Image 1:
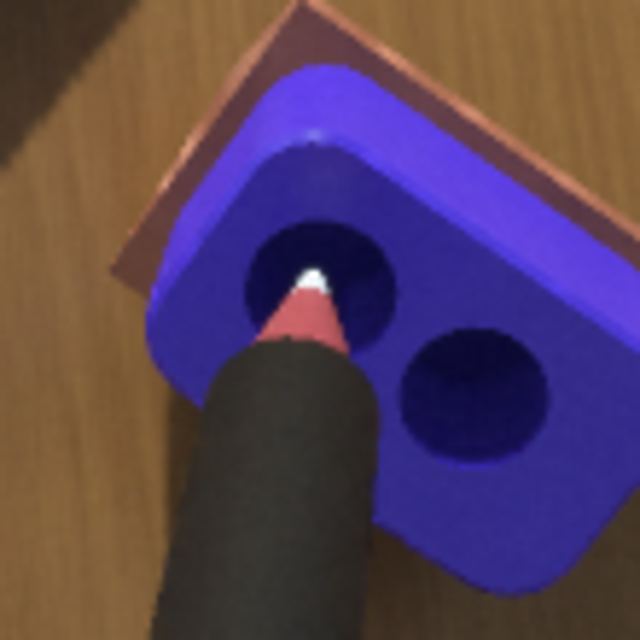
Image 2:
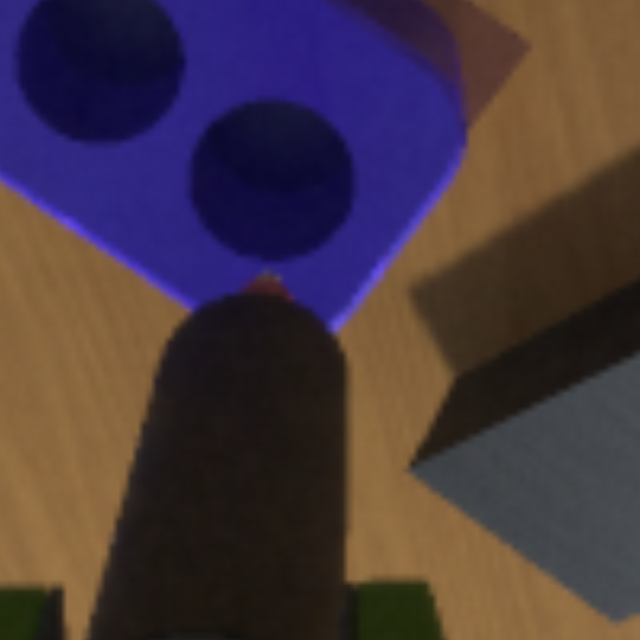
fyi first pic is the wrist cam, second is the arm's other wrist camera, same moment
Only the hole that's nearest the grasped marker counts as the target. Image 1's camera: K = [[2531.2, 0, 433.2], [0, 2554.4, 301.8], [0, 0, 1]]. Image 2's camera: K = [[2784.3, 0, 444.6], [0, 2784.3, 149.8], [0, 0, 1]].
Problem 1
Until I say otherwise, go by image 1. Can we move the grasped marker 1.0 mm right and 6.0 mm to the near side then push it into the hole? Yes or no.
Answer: No. That move goes the wrong way. Tilt the grasped marker's tail end 2.6° to the near side, pivoting on its leading end. Shift the grasped marker 1.0 mm right and 6.0 mm to the far side. Then slide it straight in.
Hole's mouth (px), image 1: (320, 293)
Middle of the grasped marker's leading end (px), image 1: (313, 276)
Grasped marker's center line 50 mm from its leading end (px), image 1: (279, 496)
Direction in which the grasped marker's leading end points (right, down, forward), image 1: [0.01, -0.37, 0.93]
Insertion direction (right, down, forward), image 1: [0.00, -0.32, 0.95]
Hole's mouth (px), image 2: (272, 181)
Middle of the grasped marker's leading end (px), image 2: (268, 279)
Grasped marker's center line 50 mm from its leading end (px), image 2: (245, 443)
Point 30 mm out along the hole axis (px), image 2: (257, 269)
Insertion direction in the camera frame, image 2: [-0.02, -0.24, 0.97]
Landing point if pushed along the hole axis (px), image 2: (273, 241)
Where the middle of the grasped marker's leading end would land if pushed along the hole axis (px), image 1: (319, 238)
